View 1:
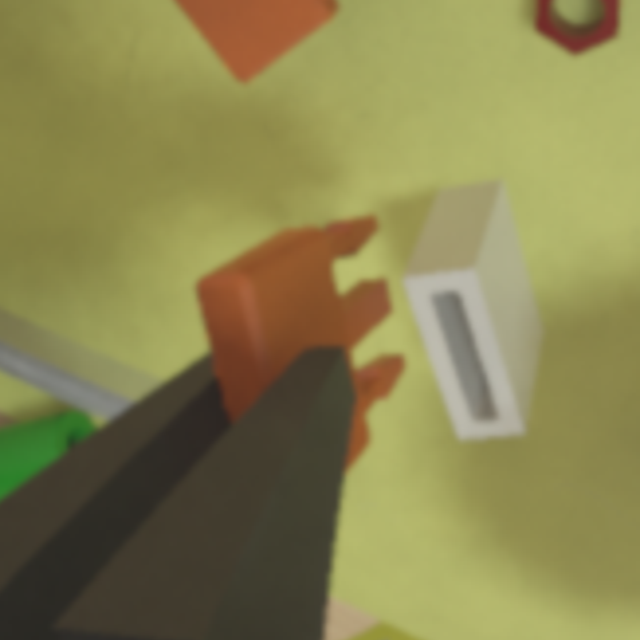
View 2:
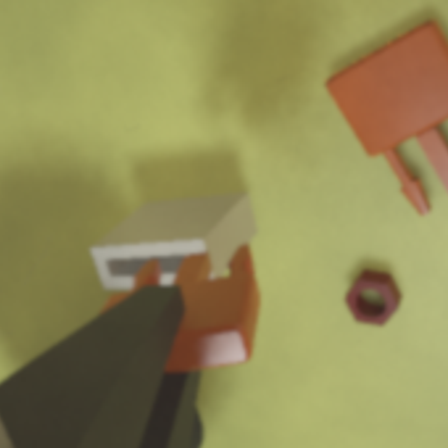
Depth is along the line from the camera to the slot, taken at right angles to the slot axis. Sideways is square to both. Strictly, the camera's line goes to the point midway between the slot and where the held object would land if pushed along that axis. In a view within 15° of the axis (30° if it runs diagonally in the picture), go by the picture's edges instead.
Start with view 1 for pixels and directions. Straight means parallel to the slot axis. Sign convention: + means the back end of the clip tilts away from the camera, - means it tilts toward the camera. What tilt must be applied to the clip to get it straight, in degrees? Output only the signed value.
+13
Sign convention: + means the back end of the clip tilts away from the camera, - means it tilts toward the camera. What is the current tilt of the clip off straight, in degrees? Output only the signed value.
-13
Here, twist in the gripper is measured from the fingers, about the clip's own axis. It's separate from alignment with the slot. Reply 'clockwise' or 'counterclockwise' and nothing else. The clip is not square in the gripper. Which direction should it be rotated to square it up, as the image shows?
clockwise
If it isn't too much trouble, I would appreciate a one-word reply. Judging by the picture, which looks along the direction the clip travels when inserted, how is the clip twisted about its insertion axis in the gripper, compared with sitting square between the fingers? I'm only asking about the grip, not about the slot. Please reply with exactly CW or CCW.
CCW
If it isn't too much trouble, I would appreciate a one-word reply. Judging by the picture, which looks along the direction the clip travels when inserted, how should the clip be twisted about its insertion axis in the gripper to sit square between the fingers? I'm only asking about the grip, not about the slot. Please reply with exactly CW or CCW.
CW
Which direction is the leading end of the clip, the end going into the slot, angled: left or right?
right
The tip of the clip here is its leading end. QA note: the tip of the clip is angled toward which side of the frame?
Right
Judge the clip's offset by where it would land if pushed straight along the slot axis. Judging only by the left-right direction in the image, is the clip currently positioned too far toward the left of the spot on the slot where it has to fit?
Yes
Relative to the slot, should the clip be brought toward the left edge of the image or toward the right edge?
It should be brought toward the right edge.
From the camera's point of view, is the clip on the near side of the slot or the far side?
The near side.
